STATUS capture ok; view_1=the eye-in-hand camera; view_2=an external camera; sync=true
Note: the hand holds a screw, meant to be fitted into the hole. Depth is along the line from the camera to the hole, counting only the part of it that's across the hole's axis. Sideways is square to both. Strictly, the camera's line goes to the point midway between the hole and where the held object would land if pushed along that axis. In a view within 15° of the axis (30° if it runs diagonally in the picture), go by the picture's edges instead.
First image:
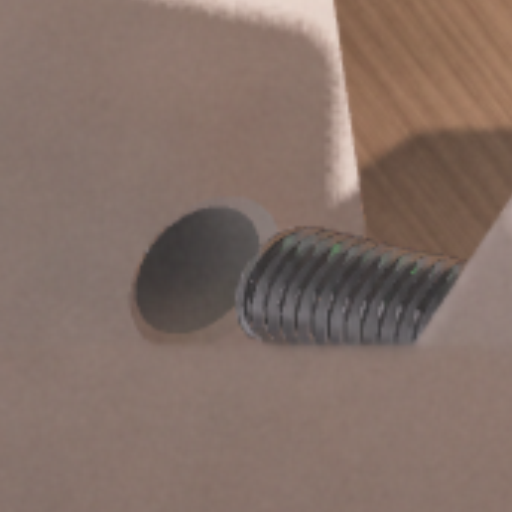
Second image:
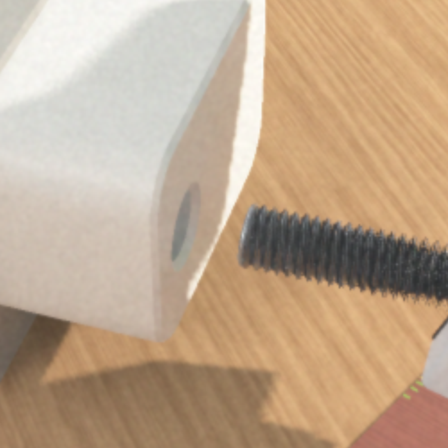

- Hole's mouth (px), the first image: (211, 271)
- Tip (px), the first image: (286, 282)
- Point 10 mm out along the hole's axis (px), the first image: (281, 292)
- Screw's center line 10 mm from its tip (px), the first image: (362, 301)
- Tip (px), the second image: (246, 235)
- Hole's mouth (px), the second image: (186, 226)
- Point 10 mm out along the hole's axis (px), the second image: (239, 238)
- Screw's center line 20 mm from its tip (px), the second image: (356, 257)
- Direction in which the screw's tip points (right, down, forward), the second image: [-0.94, -0.24, 0.22]
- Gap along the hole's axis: 0.0109 m
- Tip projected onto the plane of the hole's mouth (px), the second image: (188, 222)
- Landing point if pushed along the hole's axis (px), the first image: (210, 260)

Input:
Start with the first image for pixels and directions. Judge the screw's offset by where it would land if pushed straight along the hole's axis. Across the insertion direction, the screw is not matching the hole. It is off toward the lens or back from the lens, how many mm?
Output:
Toward the lens, 0.8 mm.

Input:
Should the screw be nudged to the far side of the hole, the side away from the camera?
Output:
Yes

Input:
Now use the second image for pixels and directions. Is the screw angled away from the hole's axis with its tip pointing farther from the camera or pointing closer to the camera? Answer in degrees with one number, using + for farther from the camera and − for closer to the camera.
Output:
-1.3

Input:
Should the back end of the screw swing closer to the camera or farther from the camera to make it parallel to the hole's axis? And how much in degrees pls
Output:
1.3 deg closer
